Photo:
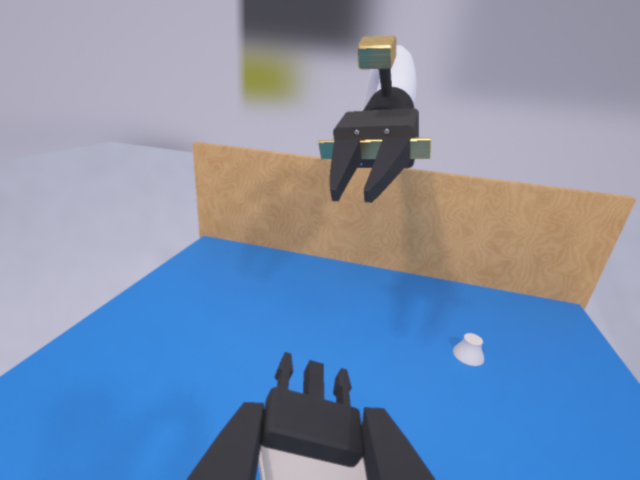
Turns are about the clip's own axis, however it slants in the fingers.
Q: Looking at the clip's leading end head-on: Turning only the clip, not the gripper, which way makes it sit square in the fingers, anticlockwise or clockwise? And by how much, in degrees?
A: 17° clockwise
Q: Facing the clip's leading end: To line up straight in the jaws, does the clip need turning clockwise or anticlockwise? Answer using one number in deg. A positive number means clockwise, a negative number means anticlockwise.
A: 17
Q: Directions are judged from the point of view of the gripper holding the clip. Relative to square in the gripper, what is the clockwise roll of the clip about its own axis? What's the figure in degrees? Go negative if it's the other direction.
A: 17
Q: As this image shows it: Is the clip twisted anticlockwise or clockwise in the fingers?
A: clockwise
